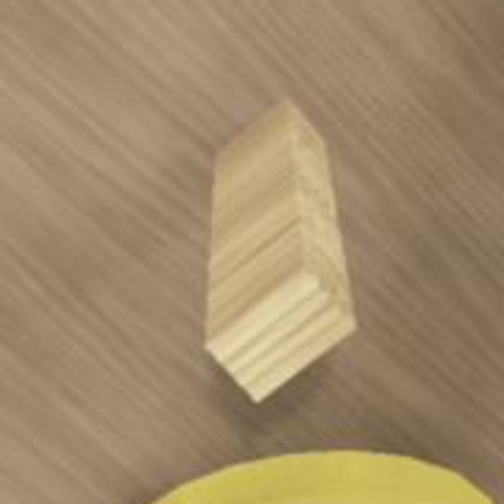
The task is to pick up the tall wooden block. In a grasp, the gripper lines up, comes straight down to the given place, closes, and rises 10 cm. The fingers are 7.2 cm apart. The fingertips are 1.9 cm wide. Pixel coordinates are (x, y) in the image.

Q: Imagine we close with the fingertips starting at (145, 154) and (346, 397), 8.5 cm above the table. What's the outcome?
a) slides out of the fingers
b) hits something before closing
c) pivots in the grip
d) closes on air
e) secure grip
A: e
